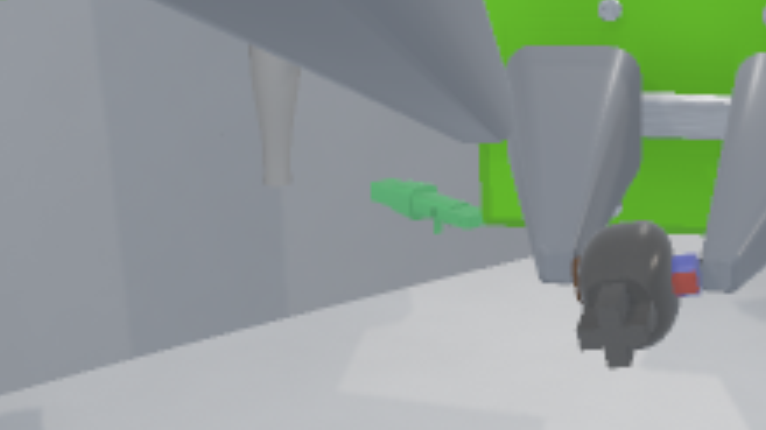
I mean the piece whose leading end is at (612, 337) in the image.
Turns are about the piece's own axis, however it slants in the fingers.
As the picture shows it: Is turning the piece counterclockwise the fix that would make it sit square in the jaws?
no

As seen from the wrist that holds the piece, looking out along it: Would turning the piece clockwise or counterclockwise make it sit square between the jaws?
counterclockwise
